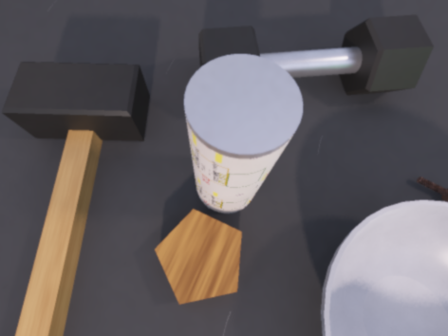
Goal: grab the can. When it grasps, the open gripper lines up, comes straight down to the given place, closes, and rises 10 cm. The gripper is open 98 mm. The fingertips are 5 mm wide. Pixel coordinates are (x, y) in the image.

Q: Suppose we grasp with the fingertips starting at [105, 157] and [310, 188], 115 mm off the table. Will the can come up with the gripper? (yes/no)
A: no
